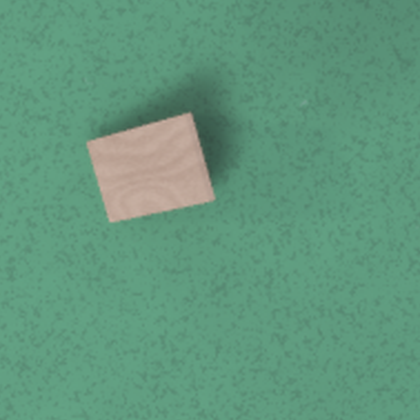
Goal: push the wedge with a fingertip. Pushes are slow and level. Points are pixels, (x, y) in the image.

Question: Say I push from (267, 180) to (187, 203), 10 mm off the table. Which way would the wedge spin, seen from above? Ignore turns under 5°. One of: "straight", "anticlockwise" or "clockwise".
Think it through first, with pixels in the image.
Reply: In the image, it goes mostly left.
The center of mass is at (162, 165).
The push's line passes below the center of mass.
Pushing left, below the center of mass, turns it clockwise.
Answer: clockwise
